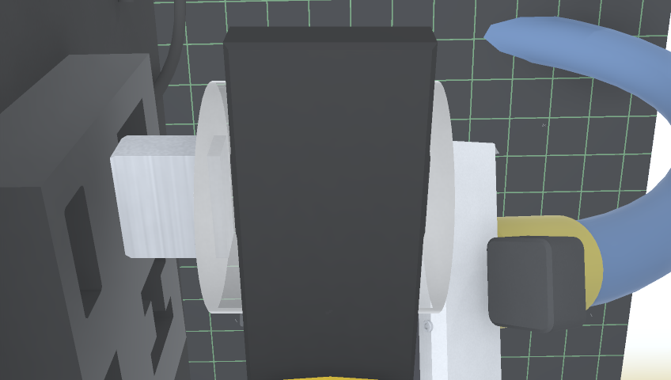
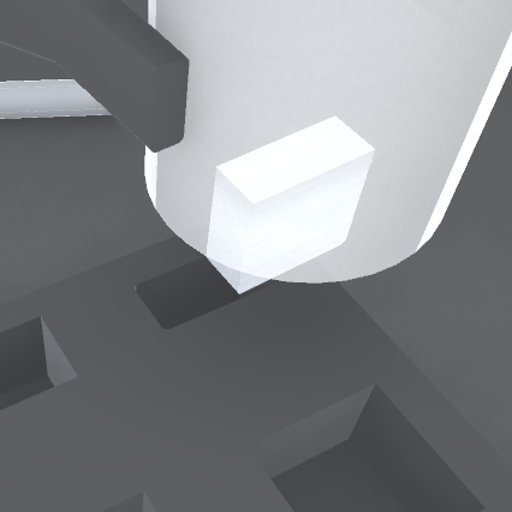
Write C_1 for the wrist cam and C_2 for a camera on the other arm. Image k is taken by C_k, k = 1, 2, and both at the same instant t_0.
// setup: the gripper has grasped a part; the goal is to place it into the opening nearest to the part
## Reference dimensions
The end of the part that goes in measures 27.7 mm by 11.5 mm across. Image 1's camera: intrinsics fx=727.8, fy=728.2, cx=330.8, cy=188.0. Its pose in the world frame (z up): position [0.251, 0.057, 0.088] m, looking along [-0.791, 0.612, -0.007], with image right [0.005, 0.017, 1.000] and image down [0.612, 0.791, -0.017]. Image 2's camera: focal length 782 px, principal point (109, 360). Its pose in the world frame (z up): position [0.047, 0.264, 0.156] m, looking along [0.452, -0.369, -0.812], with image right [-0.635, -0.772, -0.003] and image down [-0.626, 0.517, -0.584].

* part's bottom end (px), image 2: (275, 252)
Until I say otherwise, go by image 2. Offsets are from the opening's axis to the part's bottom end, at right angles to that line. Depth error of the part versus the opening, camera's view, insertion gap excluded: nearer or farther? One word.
farther
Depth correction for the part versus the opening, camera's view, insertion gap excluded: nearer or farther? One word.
nearer
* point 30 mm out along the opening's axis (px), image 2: (224, 177)
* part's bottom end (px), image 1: (123, 197)
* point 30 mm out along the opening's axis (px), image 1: (208, 250)
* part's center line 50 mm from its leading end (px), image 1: (330, 197)
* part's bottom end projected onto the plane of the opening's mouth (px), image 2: (267, 282)
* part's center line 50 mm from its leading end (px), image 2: (324, 33)
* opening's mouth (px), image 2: (208, 283)
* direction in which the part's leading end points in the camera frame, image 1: [-1.00, 0.00, 0.00]
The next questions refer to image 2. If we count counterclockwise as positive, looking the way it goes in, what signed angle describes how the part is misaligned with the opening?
2.3°
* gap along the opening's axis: 0.010 m
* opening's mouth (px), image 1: (84, 252)
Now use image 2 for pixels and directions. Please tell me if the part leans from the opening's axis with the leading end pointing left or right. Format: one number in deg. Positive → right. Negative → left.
0.8
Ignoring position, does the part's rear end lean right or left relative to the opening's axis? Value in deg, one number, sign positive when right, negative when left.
-0.8
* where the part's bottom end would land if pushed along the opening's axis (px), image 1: (84, 197)
